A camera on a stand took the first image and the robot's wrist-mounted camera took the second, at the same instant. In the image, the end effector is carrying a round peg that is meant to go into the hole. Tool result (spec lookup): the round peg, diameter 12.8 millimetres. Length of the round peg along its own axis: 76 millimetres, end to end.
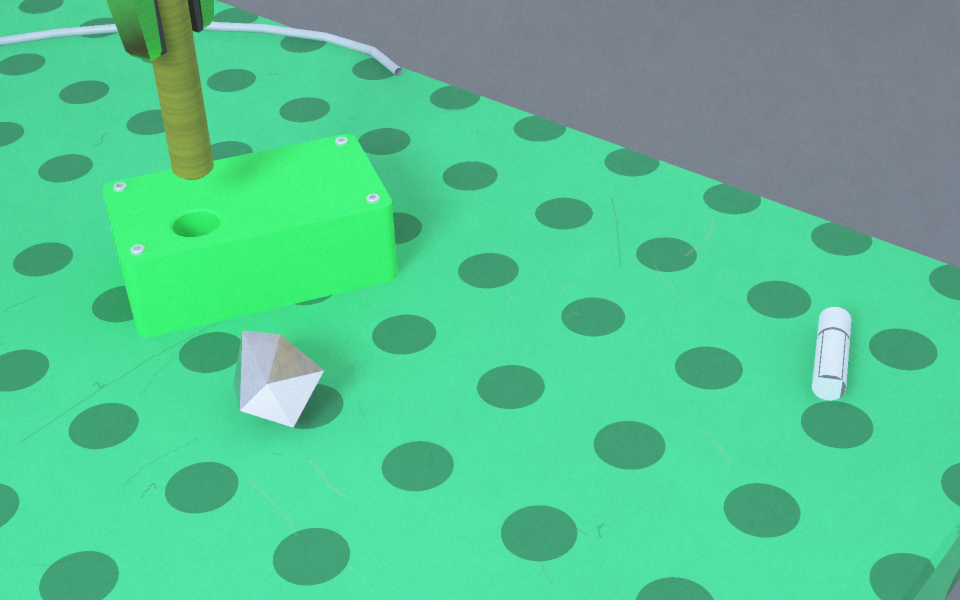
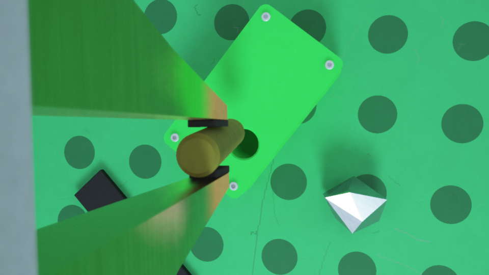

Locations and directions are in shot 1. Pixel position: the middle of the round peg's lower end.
(193, 169)

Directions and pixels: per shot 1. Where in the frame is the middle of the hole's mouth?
(195, 222)

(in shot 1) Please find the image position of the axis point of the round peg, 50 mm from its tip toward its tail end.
(169, 29)

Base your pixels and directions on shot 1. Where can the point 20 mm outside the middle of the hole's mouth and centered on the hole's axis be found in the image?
(185, 167)

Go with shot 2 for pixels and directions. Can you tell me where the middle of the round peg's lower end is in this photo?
(231, 132)

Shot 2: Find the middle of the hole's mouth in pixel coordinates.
(243, 143)

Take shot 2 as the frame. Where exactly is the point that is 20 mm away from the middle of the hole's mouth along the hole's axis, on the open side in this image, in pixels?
(235, 145)

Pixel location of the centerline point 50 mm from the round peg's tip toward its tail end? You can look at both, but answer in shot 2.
(212, 145)

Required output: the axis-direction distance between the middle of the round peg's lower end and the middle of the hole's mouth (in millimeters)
15.0 mm

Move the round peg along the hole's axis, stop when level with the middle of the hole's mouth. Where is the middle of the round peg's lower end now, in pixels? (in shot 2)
(237, 131)

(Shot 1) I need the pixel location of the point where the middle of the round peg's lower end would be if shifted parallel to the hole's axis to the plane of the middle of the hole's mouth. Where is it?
(201, 210)

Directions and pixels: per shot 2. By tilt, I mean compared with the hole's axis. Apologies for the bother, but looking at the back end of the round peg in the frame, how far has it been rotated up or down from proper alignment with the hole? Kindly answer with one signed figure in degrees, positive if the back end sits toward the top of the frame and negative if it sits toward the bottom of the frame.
-4°

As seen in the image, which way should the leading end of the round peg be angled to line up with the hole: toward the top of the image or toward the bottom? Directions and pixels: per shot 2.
bottom

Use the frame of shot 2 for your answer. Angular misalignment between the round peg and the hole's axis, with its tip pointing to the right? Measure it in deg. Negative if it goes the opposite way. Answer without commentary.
-5

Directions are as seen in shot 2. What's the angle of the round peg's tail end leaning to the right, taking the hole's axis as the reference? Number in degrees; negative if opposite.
5

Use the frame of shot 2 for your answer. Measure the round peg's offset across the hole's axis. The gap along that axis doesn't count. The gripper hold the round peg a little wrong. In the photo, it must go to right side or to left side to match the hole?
Right side

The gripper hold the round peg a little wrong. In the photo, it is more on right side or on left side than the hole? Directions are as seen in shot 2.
Left side

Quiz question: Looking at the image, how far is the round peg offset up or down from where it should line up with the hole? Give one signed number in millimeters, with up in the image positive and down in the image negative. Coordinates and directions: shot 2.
+5.8 mm

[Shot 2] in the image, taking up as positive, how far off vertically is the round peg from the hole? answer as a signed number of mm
+5.8 mm

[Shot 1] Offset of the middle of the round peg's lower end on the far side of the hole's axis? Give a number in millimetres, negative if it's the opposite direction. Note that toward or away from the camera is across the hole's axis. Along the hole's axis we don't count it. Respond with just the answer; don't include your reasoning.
6.2

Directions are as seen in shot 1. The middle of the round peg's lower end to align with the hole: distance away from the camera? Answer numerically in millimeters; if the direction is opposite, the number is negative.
-6.2
